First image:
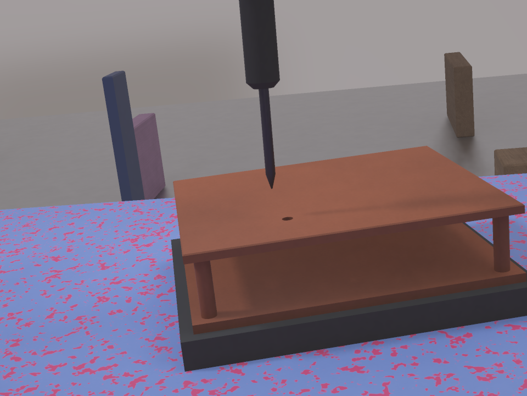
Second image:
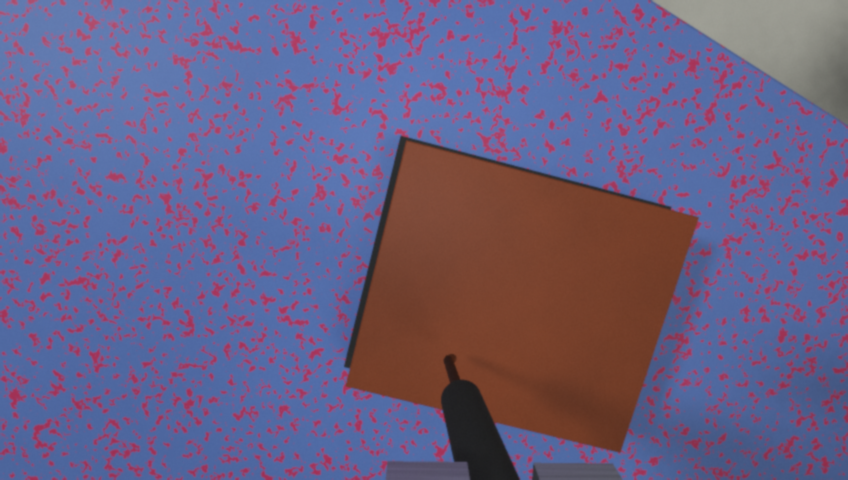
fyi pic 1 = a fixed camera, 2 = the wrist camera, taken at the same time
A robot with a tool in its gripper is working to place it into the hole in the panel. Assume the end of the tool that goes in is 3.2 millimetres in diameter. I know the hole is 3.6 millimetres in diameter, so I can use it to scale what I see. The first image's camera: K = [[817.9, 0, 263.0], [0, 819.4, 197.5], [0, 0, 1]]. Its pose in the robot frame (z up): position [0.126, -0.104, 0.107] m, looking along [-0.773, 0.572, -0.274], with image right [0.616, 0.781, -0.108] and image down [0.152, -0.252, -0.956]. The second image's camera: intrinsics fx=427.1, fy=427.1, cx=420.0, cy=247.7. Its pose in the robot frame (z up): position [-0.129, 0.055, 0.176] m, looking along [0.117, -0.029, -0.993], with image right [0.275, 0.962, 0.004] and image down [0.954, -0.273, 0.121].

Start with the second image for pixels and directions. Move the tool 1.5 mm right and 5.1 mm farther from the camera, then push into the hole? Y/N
No. Swing the tool's rear end 2.9° left, pivoting on its tip. Then make that move, and push it straight in.

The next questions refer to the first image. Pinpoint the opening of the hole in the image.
(287, 218)

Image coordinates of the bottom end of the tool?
(271, 188)

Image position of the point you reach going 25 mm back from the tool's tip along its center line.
(265, 111)

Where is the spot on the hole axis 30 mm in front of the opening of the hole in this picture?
(277, 126)

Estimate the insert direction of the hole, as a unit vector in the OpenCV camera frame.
[0.11, 0.96, 0.27]

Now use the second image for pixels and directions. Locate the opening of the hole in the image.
(451, 358)

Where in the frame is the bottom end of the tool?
(446, 355)

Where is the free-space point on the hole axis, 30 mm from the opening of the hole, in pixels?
(459, 397)

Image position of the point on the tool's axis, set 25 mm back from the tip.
(456, 385)

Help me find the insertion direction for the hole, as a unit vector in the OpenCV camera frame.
[0.00, -0.12, 0.99]

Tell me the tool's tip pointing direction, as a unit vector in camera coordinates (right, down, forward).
[-0.05, -0.08, 1.00]

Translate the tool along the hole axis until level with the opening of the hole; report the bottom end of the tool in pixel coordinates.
(444, 346)

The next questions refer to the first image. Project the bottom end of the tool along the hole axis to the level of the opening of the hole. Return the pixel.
(274, 216)

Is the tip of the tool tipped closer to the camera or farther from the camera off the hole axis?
closer

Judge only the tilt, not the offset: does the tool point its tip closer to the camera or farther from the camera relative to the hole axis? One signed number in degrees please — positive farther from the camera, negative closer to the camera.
-3.2
